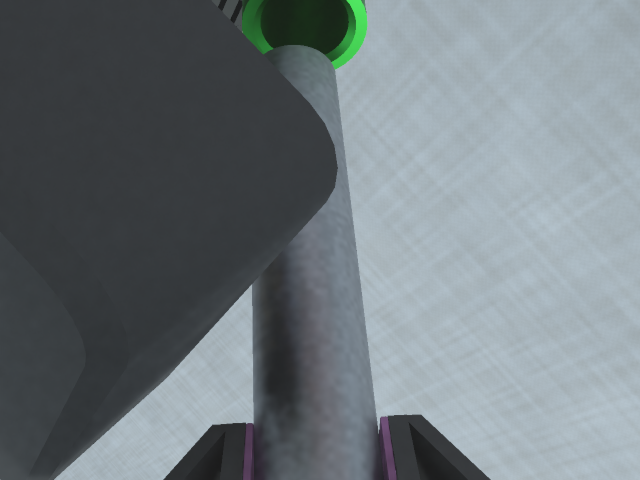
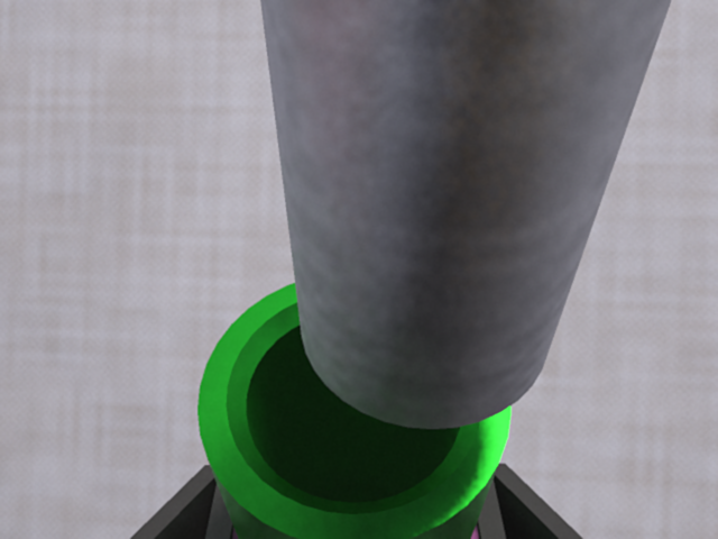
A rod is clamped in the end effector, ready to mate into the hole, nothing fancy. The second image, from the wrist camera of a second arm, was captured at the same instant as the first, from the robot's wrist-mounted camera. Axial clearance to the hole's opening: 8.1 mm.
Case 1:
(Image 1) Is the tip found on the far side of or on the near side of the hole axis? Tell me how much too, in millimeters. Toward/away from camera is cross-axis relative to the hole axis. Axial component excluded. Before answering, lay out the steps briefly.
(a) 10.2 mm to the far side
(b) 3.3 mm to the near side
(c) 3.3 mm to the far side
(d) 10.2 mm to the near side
Image 1: tip at (293, 79), hole at (304, 29)
Image 2: tip at (423, 318), hole at (354, 387)
Let g be the gap along the axis, d the offset away from image 1's camera, and s the offset to the right in image 1
s ≈ -2.3 mm
In image 1 it looks 7.6 mm out along the axis: 0.62 g + 0.78 d + 0.01 s = 7.6
In image 2 it looks 4.0 mm across the axis (right is positive): 0.89 d - 0.46 s = 4.0
Solving: g = 8.1 mm, d = 3.3 mm
=> c
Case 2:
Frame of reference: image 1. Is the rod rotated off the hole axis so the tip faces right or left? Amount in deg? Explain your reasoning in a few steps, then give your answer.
Tip at (293, 79)
50 mm back along its center line: (312, 382)
If it were straight, that would be at (302, 383)
The difference has a component of 10.0 px right
At about 8.54 px/mm, that's 10.0 / 8.54 = 1.2 mm
Its rear end leans asin(1.2 / 50) = 1° that way, so its tip points left
=> left, 1°
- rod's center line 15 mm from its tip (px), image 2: (448, 80)
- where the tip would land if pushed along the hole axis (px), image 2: (414, 393)
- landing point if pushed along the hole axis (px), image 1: (292, 45)
